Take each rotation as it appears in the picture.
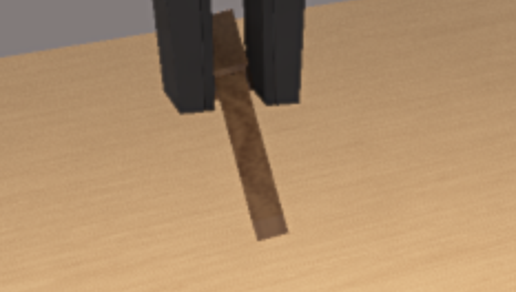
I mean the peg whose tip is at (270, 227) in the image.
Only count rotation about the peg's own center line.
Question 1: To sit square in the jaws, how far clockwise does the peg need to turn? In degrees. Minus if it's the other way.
16
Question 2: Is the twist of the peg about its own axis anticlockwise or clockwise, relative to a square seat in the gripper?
Anticlockwise
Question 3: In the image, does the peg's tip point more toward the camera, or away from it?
Toward
